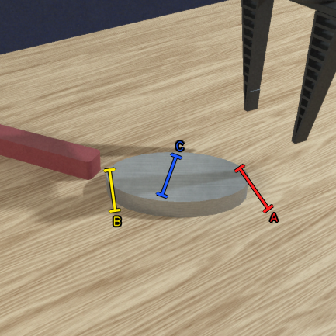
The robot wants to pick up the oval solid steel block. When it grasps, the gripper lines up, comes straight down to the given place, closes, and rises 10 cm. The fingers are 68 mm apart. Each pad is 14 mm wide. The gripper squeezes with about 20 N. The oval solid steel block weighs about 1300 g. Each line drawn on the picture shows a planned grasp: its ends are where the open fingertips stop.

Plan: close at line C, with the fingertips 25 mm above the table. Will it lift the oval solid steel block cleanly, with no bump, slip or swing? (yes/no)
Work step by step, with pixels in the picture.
Open fingertips: (161, 195) and (176, 156)
Way in: clear.
Between the pads: nothing. They close 7 mm short of it.
Answer: no
